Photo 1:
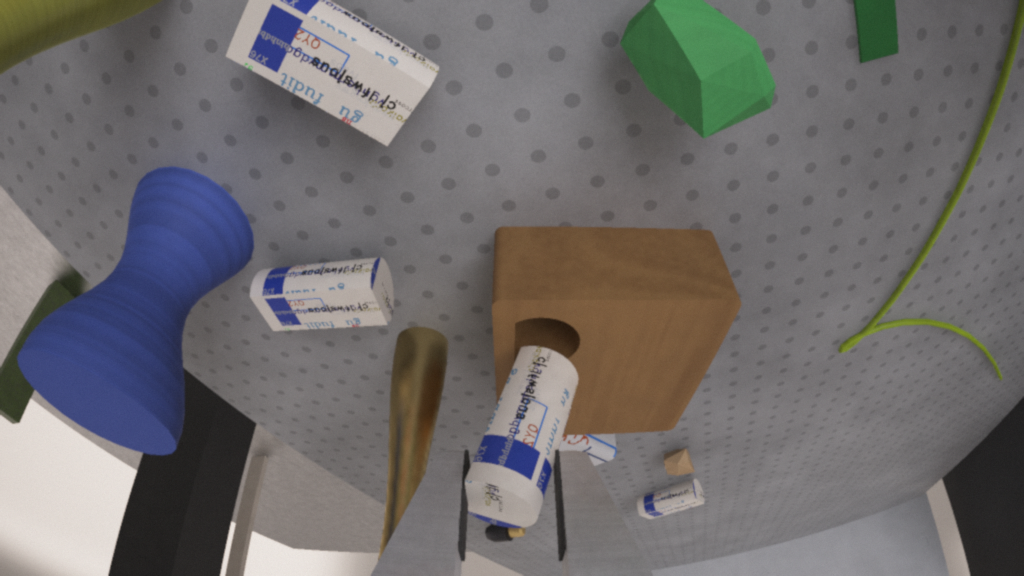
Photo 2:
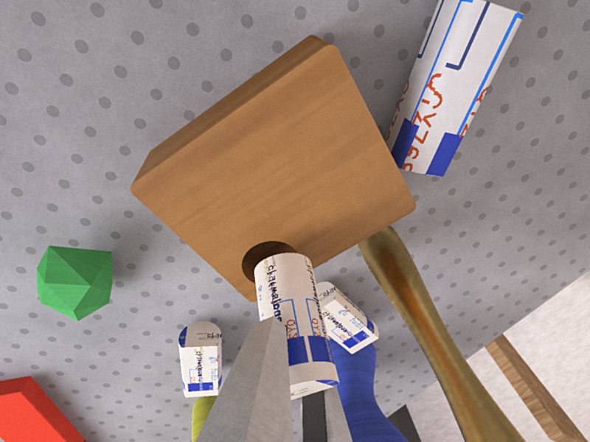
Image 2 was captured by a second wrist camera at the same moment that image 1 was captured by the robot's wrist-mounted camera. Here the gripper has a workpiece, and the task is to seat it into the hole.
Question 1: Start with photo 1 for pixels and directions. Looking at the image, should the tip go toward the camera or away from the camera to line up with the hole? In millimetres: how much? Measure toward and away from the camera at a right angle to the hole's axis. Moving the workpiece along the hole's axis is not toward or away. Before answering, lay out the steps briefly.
Photo 1: tip at (540, 373), hole at (539, 343)
Photo 2: tip at (283, 268), hole at (271, 264)
Let g be the gap along the axis, d the offset away from photo 1's camera, and s the offset to the right in photo 1
s ≈ 0.1 mm
In photo 1 it looks 9.6 mm out along the axis: 0.81 g + 0.59 d = 9.6
In photo 2 it looks 2.5 mm out along the axis: 0.64 g - 0.42 d - 0.64 s = 2.5
Solving: g = 7.7 mm, d = 5.7 mm
Answer: Toward, 5.7 mm
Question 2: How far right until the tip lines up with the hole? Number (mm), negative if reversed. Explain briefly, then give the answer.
Tip at (540, 373), hole at (539, 343)
Gap along the axis ≈ 7.7 mm
Pushed straight in, it lands at (540, 354)
Its miss has a component of 0.3 px right
Scale that way ≈ 3.11 px/mm
Offset = 0.3 / 3.11 = 0.1 mm
Answer: -0.1
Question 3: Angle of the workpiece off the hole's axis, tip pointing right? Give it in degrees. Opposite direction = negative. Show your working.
Tip at (540, 373)
30 mm back along its center line: (513, 450)
If it were straight, that would be at (544, 461)
The difference has a component of 30.5 px left
At about 3.56 px/mm, that's 30.5 / 3.56 = 8.6 mm
Its back end leans asin(8.6 / 30) = 17° that way, so its tip points right
Answer: 17
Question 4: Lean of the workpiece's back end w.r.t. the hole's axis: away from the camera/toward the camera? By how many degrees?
Toward, 10°
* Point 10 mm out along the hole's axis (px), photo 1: (540, 370)
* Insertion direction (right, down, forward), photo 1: [0.00, -0.74, 0.68]
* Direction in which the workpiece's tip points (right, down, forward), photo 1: [0.30, -0.60, 0.74]
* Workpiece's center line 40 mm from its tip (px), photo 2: (300, 365)
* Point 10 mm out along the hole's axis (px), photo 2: (273, 279)
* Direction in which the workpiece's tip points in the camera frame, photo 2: [-0.17, -0.78, 0.60]
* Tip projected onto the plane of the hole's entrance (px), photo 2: (281, 257)
